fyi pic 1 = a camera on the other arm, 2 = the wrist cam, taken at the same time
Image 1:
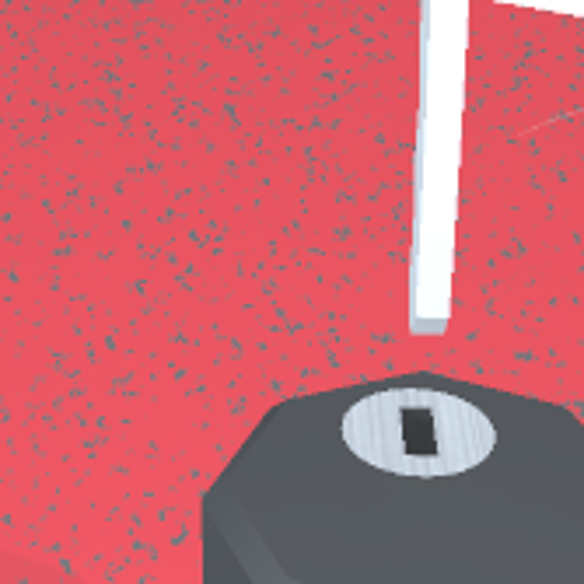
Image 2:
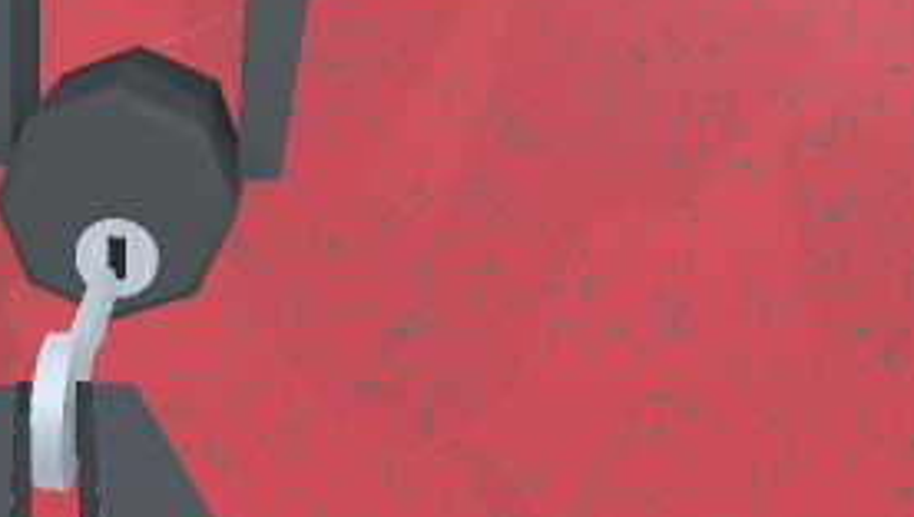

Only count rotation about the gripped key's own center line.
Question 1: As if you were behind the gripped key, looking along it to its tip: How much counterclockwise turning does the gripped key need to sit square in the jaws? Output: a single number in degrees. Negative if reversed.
0
